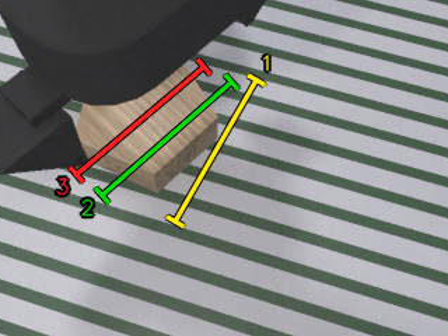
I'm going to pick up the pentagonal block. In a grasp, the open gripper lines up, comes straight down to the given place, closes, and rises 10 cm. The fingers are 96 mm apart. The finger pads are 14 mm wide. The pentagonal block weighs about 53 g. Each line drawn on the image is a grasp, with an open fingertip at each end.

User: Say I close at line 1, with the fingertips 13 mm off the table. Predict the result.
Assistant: It slips out as the fingers close.
